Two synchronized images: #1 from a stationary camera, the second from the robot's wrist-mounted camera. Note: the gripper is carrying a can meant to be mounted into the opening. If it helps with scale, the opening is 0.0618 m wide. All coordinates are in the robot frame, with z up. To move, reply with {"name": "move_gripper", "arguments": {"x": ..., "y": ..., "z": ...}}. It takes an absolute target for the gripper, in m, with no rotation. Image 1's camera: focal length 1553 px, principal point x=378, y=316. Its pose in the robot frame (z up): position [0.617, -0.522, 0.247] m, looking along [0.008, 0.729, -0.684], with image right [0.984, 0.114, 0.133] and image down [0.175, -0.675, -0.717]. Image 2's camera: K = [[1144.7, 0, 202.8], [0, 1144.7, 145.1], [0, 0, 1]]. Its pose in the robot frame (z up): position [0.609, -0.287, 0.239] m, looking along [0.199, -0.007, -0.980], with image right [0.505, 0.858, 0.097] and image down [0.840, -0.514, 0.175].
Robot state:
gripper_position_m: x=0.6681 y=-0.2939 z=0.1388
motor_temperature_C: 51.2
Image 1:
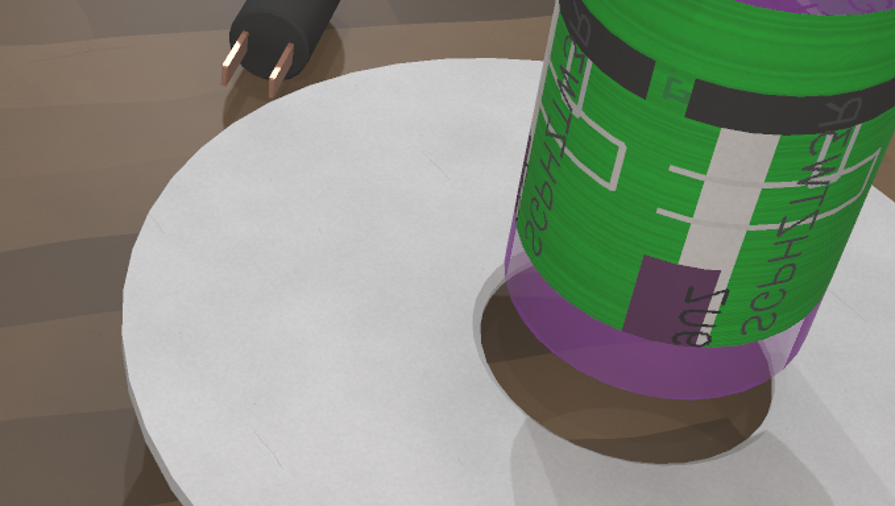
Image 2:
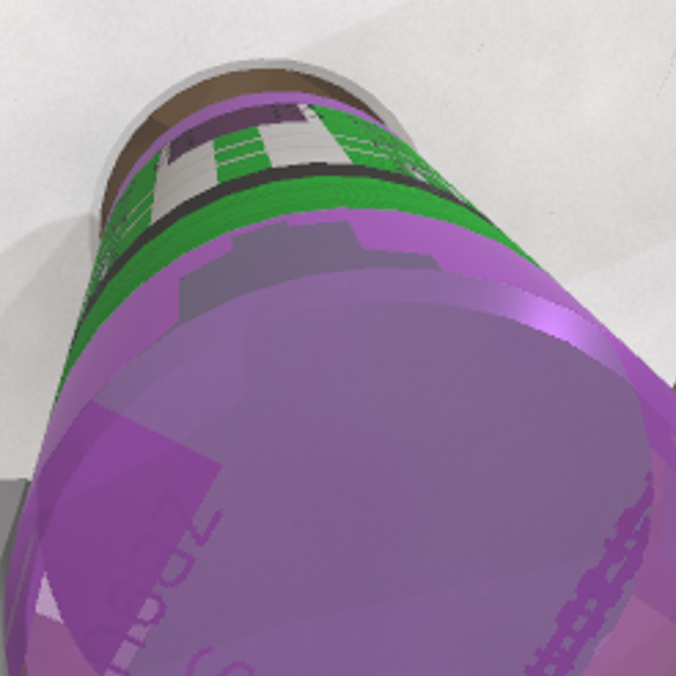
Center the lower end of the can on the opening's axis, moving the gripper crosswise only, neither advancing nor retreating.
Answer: {"name": "move_gripper", "arguments": {"x": 0.6672, "y": -0.2931, "z": 0.1388}}
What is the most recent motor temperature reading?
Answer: 51.2 C
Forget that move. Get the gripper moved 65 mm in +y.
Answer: {"name": "move_gripper", "arguments": {"x": 0.6681, "y": -0.2289, "z": 0.1388}}
